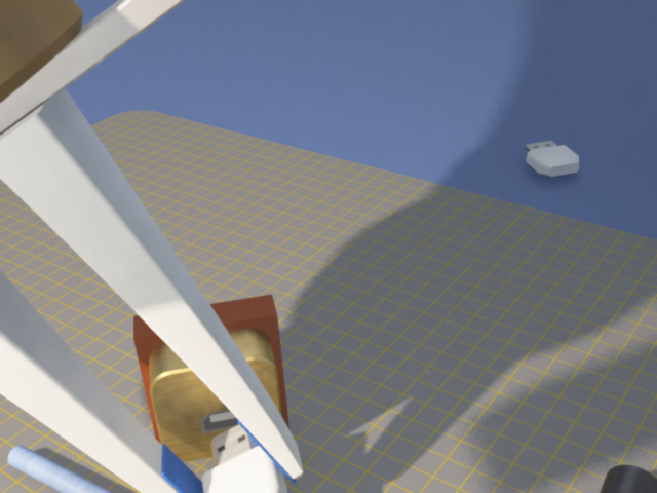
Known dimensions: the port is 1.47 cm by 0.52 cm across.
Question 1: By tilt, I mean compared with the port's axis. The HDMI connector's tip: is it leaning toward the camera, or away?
toward
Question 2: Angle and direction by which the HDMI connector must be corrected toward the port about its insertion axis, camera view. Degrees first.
29° clockwise
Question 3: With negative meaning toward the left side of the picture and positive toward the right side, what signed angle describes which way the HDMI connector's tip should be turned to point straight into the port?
+2°
